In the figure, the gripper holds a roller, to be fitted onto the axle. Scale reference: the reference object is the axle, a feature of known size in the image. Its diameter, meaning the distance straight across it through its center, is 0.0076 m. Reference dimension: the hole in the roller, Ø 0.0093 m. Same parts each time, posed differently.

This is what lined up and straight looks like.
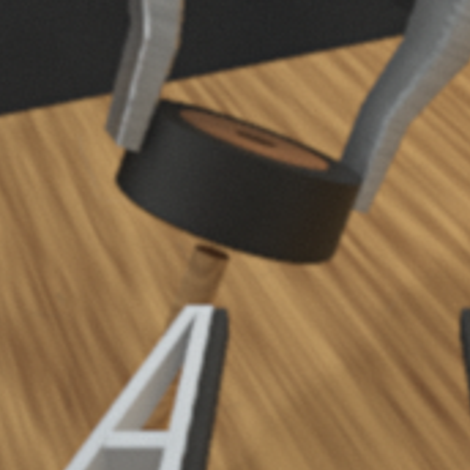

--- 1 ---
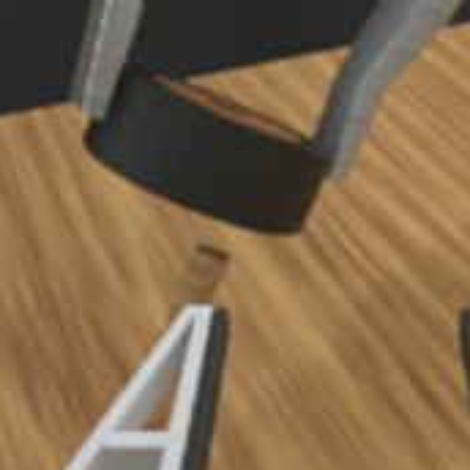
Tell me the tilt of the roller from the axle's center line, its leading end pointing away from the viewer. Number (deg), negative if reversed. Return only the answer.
-2
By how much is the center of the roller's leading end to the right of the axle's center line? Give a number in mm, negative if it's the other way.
-8.1
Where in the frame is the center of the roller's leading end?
(193, 186)
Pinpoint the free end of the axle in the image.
(212, 251)
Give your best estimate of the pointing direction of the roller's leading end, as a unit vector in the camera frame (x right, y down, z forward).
[-0.41, 0.91, 0.03]

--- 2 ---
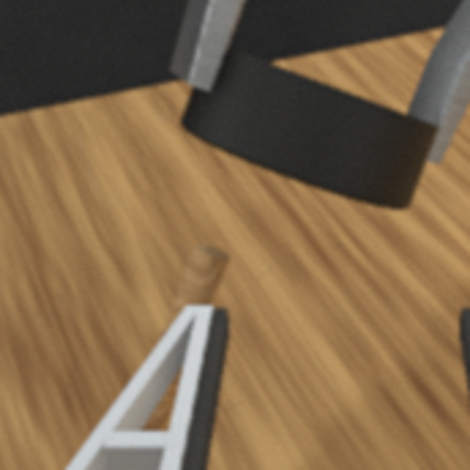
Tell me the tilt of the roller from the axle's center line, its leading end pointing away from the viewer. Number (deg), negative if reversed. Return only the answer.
-3
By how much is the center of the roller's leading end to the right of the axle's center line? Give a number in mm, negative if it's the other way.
9.1
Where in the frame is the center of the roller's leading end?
(294, 166)
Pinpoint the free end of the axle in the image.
(212, 251)
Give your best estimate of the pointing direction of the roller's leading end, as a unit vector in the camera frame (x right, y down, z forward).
[-0.35, 0.94, 0.01]

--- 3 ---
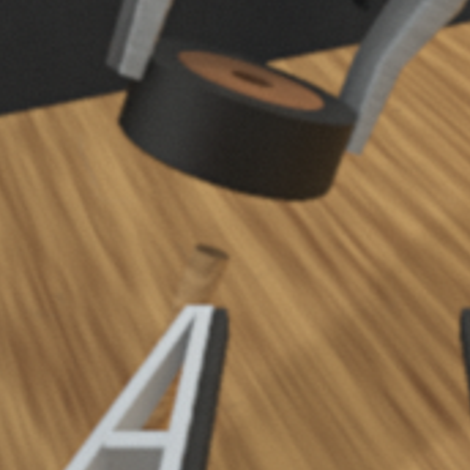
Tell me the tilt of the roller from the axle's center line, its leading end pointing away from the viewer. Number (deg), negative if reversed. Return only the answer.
7
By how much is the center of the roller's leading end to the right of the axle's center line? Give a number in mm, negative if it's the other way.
-4.5
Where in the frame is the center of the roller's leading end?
(226, 153)
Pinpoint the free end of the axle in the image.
(212, 251)
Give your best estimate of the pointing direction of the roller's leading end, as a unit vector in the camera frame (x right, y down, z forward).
[-0.34, 0.92, 0.19]
